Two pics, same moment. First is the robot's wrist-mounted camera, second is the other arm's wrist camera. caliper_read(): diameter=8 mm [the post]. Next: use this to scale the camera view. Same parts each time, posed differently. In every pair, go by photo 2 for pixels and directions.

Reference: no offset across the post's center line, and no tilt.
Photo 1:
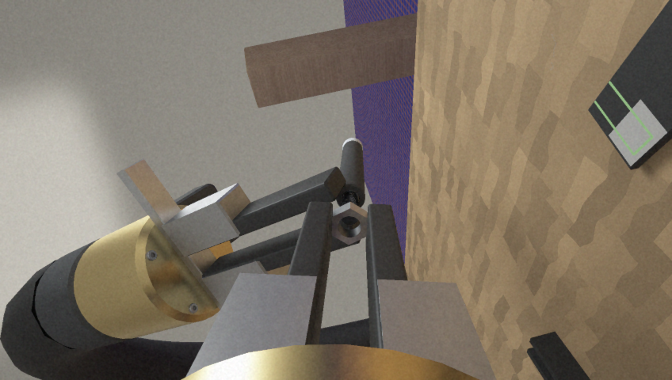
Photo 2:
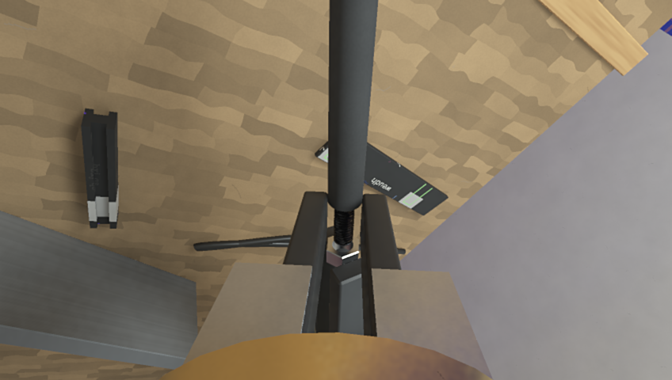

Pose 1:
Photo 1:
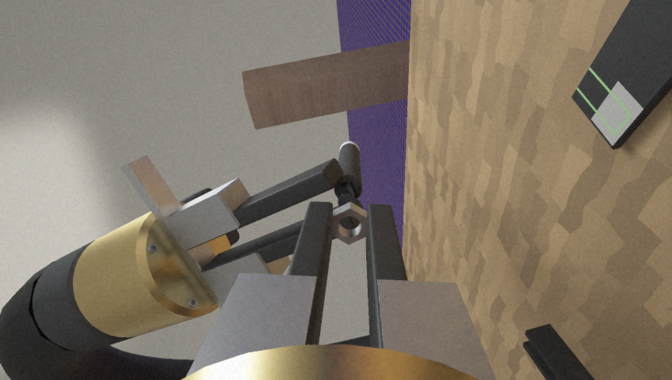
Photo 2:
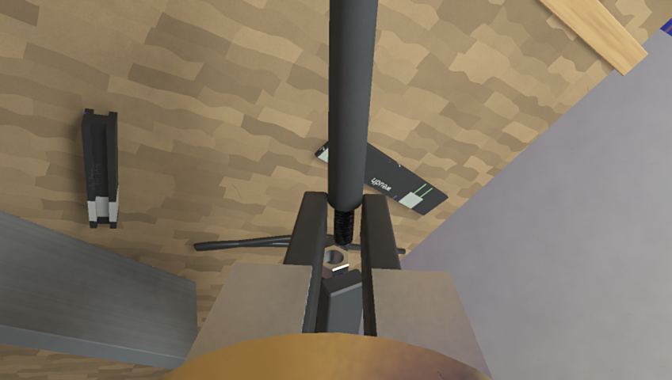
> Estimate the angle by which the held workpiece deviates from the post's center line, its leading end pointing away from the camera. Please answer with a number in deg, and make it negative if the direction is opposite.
2

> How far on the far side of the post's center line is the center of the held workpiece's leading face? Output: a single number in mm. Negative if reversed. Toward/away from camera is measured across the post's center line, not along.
-0.8

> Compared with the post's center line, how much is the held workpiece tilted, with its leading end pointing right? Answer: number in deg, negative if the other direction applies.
3

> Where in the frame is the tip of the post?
(343, 239)
